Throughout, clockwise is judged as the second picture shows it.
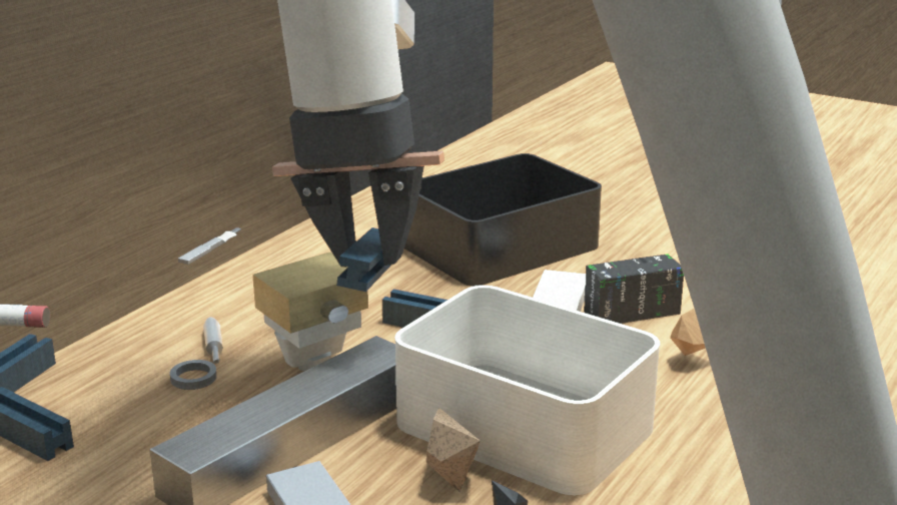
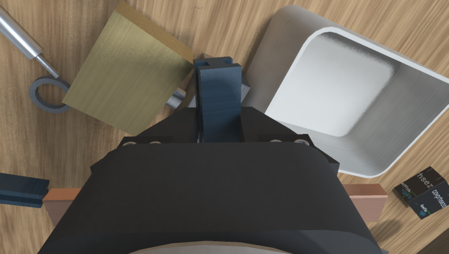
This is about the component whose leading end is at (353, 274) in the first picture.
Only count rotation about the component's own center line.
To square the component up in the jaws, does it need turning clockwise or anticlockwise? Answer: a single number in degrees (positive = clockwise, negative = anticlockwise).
15

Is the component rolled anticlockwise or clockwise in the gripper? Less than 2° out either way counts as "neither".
anticlockwise
